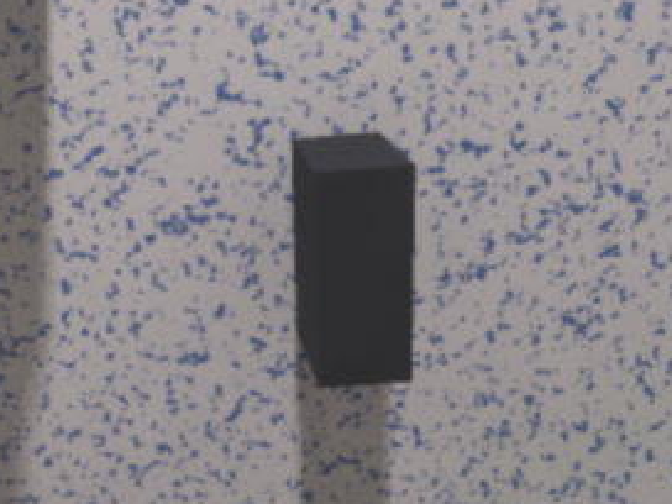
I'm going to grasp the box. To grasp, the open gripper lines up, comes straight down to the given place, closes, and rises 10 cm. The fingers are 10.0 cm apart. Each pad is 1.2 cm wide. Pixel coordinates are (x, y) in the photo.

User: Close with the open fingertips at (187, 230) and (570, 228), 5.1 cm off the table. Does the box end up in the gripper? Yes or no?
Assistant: No
